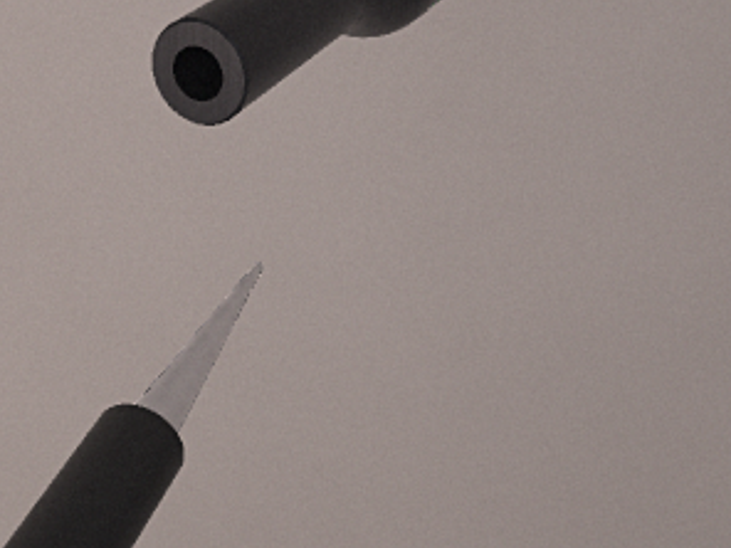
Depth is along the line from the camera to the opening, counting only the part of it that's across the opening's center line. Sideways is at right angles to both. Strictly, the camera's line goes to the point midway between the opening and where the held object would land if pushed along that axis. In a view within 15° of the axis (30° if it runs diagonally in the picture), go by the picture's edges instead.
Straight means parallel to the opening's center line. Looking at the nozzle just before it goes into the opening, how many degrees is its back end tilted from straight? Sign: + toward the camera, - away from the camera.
+3.9°
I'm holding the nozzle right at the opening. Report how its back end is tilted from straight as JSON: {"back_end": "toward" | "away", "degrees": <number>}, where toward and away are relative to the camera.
{"back_end": "toward", "degrees": 3.9}
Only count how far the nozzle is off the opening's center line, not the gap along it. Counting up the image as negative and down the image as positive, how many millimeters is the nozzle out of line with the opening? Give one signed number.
+22 mm
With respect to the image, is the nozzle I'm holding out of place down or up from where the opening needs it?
down
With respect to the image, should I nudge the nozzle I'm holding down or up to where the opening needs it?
up
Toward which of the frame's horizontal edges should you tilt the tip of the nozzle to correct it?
Toward the bottom edge
